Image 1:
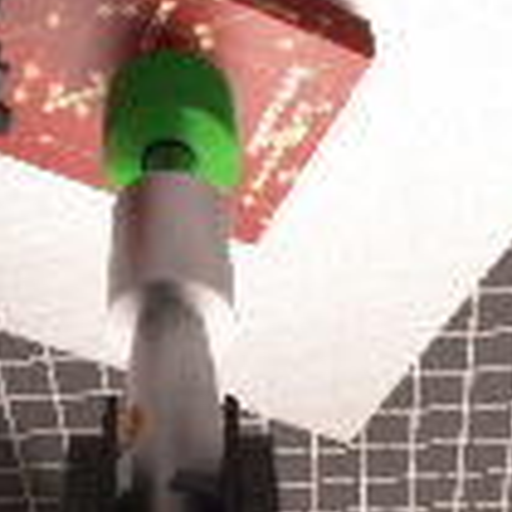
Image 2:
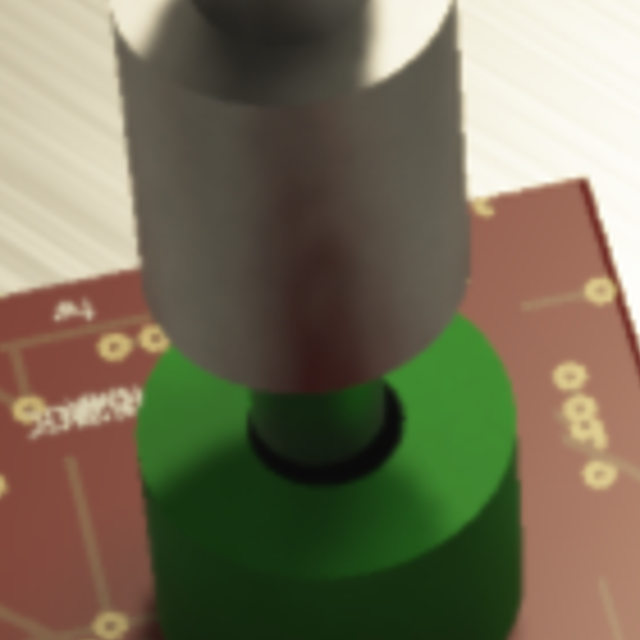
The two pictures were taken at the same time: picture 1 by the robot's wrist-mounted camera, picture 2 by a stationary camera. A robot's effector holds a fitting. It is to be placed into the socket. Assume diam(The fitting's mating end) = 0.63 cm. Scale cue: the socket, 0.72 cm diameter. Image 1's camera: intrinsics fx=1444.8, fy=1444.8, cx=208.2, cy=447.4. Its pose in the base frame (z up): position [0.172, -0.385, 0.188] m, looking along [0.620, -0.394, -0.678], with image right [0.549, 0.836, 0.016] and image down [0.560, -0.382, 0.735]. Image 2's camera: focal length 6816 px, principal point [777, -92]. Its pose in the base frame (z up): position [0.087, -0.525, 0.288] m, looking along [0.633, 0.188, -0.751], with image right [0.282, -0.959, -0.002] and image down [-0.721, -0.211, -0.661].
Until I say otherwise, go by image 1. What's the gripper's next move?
It's lined up and straight, so slide it straight in.
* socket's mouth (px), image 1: [169, 162]
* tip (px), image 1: [170, 163]
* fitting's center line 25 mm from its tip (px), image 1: [170, 290]
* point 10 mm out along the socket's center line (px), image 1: [169, 210]
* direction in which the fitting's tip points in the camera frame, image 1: [-0.02, -0.74, 0.67]
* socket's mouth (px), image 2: [326, 423]
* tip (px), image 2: [319, 418]
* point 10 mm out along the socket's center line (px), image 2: [314, 291]
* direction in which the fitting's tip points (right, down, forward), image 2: [0.00, 0.66, 0.75]
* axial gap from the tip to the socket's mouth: 0.0 cm
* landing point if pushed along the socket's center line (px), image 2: [320, 424]
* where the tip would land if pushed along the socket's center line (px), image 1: [170, 160]
